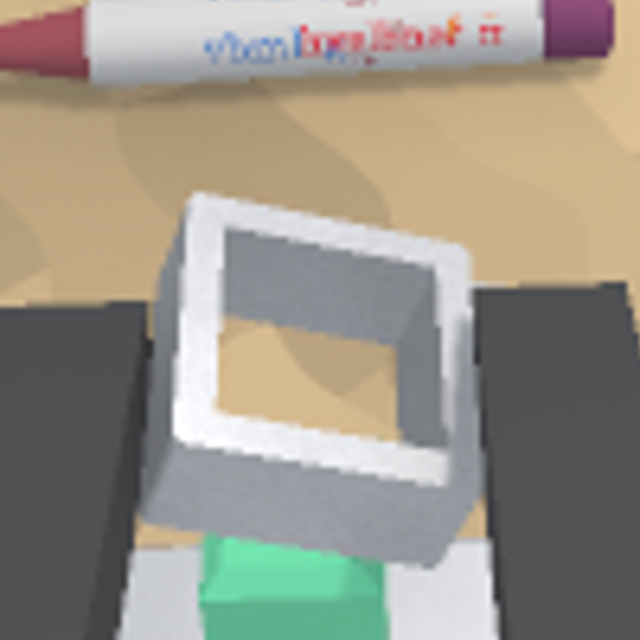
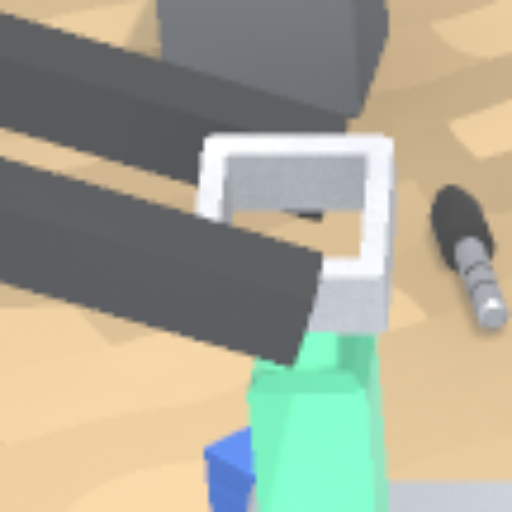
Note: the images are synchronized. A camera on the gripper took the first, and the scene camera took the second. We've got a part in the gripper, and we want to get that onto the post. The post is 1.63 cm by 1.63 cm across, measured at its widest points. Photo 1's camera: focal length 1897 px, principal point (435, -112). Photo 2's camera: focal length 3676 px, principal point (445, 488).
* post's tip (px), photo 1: (292, 503)
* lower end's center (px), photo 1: (293, 417)
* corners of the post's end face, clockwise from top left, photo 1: (228, 447), (360, 443), (359, 563), (220, 567)
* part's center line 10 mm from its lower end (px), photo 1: (327, 345)
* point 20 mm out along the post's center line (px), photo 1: (279, 370)
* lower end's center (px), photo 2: (298, 262)
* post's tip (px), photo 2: (311, 350)
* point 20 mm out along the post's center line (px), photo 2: (300, 221)
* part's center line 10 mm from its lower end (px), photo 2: (293, 212)
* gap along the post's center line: 14.2 mm
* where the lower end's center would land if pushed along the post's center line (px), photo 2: (306, 353)
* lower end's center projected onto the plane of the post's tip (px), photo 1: (301, 509)

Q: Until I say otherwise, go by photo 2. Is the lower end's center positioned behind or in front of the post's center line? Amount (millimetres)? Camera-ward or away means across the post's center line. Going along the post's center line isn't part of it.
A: 0.7 mm in front

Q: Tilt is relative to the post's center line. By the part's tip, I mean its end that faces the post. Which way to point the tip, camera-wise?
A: Toward the camera.

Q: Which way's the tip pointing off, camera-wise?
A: Away from the camera.
